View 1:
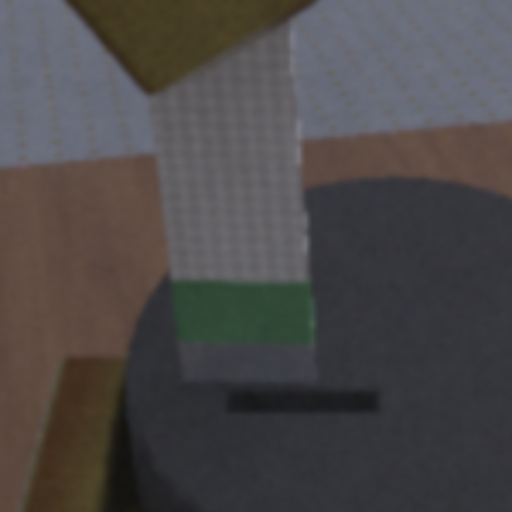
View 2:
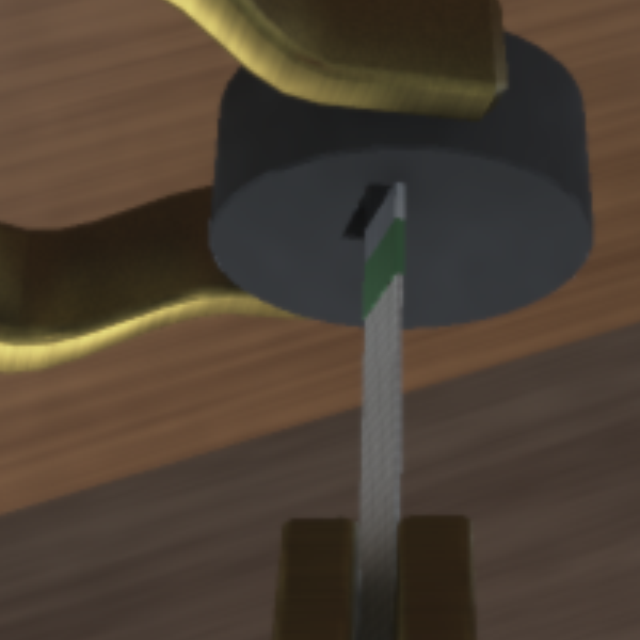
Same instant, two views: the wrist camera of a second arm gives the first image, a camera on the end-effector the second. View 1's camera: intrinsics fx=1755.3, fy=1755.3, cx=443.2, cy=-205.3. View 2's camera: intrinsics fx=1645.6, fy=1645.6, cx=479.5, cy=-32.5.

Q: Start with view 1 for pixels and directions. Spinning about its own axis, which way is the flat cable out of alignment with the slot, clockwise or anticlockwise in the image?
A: It's out clockwise.
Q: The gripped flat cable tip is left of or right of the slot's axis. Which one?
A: left
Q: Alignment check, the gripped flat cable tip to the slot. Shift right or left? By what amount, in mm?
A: right, 3.8 mm
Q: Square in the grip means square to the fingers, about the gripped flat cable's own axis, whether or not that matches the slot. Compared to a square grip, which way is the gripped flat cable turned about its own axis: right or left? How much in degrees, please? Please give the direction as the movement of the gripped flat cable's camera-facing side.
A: left, 19°
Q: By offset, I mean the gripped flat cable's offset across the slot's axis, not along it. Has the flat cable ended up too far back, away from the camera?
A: Yes
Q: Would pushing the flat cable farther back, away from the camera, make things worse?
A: Yes
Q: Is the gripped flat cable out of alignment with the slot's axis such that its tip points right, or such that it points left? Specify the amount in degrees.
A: right, 1°
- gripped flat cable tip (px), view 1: (250, 376)
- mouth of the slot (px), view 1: (301, 398)
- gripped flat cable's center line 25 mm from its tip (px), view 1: (224, 115)
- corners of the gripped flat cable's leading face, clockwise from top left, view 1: (185, 370), (317, 373), (315, 383), (183, 380)
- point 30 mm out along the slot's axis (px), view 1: (285, 76)
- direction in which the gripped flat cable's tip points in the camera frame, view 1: [0.02, 0.88, 0.48]
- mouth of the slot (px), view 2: (367, 212)
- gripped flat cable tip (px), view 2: (384, 207)
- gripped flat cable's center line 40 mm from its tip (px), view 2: (377, 615)
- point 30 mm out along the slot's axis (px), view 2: (362, 502)
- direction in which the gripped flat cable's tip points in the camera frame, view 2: [-0.02, -0.78, 0.62]
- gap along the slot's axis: 1.4 mm
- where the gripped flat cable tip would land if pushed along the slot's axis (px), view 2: (385, 195)
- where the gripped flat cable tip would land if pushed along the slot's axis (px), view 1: (251, 390)
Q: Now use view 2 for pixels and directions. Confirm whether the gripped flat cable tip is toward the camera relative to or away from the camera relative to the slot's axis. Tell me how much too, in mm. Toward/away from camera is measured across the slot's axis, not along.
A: toward, 3.6 mm
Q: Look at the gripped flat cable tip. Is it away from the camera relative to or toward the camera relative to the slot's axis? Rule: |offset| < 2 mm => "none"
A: toward
